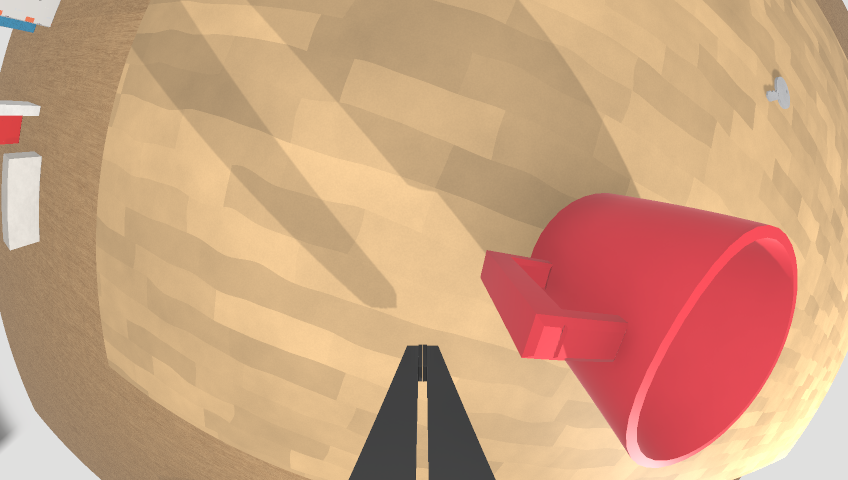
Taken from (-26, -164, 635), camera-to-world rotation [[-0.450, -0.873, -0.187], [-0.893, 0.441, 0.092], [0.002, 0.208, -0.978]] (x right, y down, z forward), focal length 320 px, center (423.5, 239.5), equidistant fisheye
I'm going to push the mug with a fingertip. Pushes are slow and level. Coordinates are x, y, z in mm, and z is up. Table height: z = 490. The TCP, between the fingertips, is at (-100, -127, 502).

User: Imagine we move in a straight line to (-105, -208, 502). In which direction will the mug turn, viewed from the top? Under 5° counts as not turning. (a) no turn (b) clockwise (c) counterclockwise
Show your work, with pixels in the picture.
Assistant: The push goes from (422, 351) to (578, 286).
In the picture, it goes mostly right.
The center of mass is at (633, 300). Projected to the push's height, it's at (602, 279).
The push's line passes through the center of mass.
Pushing right, through the center of mass, slides it with almost no turn.
Answer: a
